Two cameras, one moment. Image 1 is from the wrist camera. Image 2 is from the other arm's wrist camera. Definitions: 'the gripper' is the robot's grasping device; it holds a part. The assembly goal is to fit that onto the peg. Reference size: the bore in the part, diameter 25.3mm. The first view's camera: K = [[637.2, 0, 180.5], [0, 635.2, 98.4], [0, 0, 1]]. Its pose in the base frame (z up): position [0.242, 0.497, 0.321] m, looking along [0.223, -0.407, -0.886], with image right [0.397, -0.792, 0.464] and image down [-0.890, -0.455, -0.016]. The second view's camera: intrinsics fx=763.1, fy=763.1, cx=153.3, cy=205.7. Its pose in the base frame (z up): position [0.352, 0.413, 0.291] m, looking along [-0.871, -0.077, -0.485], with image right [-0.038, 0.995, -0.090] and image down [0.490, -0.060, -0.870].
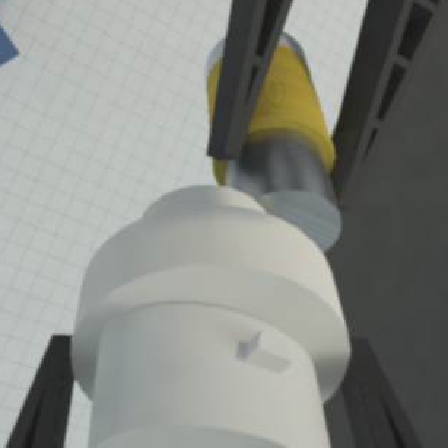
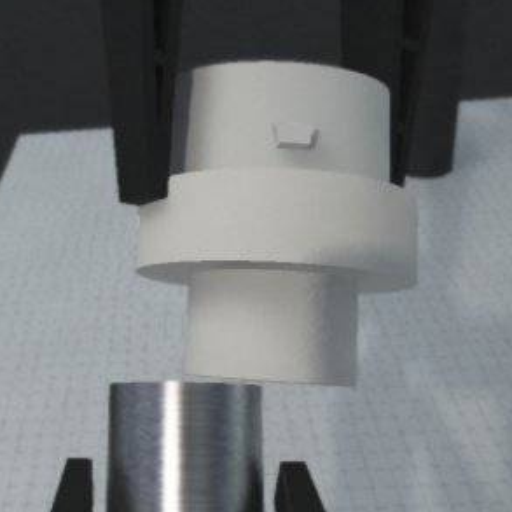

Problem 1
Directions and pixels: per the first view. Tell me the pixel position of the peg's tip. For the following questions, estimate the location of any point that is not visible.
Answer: (285, 229)

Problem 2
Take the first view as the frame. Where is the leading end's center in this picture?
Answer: (204, 236)

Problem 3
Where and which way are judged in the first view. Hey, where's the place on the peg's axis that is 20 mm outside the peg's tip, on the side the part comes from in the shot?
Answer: (299, 305)

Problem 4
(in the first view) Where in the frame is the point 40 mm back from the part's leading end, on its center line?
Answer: (211, 401)

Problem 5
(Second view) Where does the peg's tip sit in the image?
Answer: (185, 385)

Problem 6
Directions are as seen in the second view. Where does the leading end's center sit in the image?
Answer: (268, 380)

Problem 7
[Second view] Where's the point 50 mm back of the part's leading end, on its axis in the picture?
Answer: (277, 113)

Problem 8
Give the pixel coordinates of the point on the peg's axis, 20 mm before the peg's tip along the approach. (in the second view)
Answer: (185, 265)

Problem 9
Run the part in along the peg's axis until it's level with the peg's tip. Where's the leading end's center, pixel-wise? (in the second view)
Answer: (269, 388)

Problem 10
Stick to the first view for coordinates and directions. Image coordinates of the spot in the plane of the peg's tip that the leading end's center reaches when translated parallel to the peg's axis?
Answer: (203, 231)

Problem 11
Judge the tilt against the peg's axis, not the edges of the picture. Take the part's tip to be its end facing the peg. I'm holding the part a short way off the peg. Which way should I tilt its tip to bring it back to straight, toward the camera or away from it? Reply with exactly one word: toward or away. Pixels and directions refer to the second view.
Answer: toward

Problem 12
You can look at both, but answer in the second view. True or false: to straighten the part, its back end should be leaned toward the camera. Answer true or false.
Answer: false

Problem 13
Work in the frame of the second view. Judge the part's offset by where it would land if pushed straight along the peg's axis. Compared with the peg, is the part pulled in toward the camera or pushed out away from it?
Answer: Pushed out

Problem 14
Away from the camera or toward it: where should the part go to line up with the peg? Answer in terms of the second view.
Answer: Toward it

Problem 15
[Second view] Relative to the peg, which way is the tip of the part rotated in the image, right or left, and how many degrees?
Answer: Left, 3 degrees
